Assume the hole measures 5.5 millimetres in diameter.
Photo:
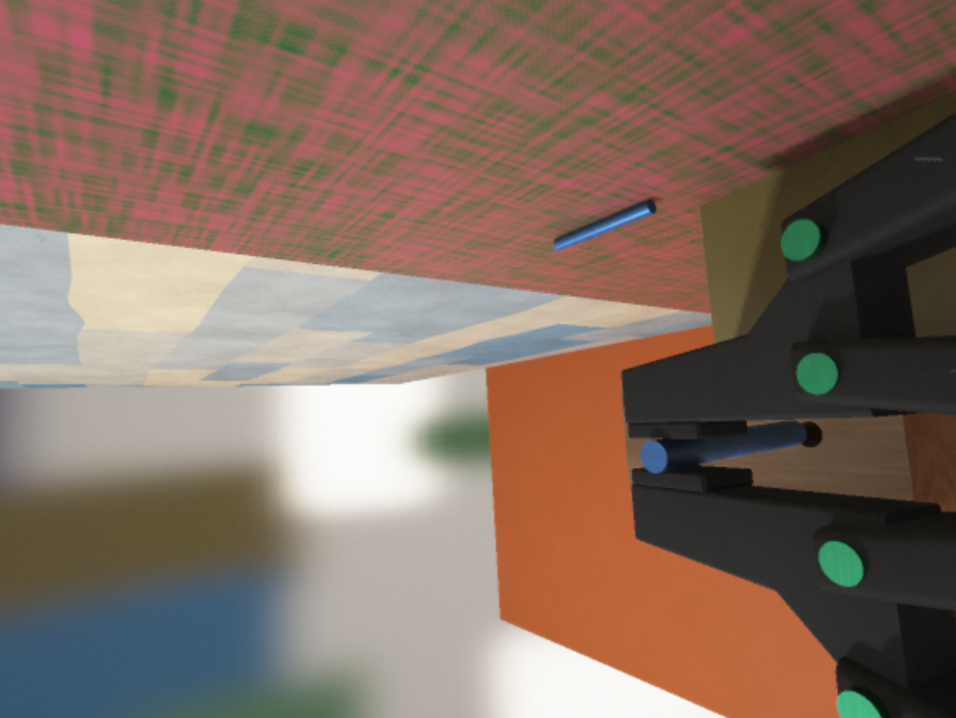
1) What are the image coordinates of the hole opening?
(808, 434)
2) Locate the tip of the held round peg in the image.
(793, 432)
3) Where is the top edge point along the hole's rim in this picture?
(805, 421)
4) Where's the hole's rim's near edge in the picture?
(822, 432)
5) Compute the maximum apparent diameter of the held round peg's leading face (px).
27
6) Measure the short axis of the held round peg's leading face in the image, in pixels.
24
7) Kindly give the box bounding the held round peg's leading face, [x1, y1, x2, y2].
[780, 420, 806, 445]
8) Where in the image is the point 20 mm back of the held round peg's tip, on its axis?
(737, 442)
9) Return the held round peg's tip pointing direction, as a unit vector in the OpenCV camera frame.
[0.83, -0.01, 0.56]
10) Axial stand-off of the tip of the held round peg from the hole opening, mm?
6 mm
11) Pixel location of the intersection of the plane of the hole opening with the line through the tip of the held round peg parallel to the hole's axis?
(809, 431)
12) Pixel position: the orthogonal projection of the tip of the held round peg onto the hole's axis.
(792, 436)
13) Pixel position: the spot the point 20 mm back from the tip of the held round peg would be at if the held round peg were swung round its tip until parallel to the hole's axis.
(729, 439)
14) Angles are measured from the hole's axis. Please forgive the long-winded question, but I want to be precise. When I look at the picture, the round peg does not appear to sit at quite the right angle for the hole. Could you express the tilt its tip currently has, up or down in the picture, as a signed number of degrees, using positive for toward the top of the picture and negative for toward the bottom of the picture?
+2°
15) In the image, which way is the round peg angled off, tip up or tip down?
Tip up
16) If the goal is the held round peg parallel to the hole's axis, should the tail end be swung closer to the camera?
no
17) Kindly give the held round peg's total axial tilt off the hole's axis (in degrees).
5
